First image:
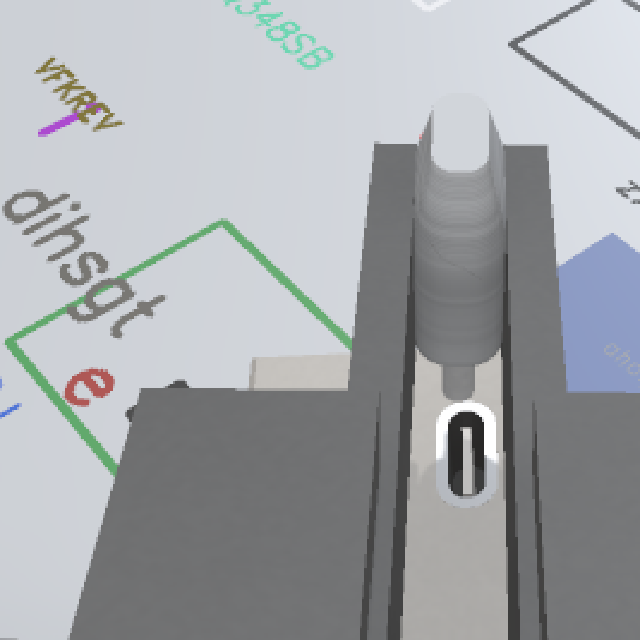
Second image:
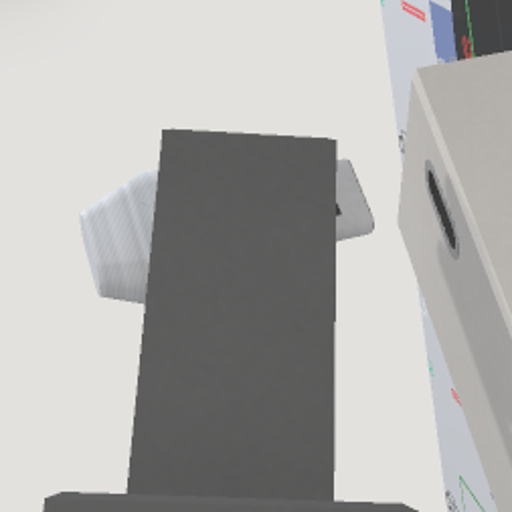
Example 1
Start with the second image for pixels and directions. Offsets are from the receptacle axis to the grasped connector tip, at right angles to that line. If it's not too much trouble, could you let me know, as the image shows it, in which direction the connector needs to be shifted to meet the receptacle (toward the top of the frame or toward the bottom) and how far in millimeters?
Toward the bottom of the frame, 2.8 mm
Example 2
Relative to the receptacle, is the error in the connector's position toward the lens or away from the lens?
Away from the lens
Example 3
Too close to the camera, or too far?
Too far.
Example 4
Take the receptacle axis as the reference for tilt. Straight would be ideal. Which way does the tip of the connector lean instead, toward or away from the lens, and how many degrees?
Away from the lens, 4.8°
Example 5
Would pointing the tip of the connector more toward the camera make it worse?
No
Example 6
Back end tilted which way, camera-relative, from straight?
Toward the camera.
